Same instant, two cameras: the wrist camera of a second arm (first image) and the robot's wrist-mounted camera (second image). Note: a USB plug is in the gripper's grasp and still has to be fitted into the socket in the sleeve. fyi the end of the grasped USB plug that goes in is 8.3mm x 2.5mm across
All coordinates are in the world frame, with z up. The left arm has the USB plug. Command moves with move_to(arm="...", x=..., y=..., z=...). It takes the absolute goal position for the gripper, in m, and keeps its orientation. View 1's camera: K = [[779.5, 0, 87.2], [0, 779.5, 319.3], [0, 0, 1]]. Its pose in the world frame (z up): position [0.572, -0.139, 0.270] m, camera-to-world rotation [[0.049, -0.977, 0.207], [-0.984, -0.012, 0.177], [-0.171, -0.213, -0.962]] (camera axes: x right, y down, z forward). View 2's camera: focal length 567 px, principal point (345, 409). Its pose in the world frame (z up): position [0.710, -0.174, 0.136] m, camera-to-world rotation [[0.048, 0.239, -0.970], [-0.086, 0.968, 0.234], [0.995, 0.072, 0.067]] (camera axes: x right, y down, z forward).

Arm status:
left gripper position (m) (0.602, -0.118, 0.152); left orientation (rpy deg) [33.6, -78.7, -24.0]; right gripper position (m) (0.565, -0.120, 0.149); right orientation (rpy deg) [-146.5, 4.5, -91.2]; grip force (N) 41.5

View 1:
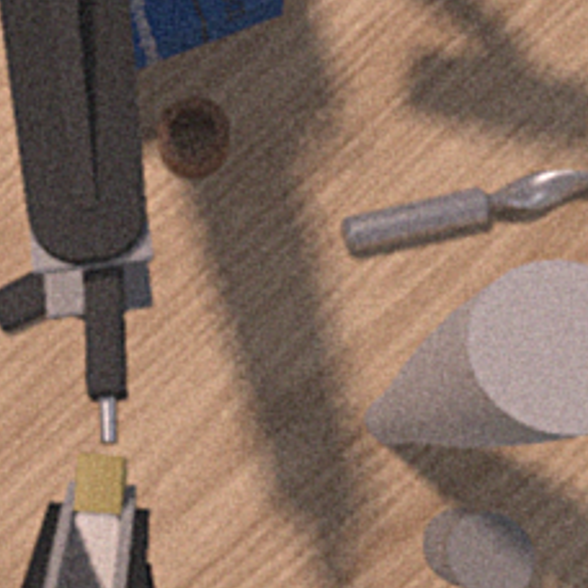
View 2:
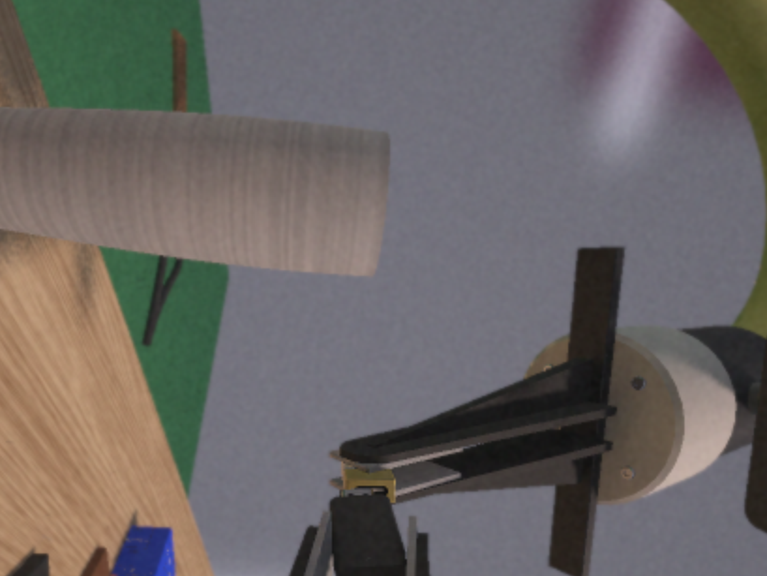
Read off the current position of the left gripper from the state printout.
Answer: (0.602, -0.118, 0.152)
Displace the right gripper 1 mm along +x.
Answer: move_to(arm="right", x=0.566, y=-0.120, z=0.149)
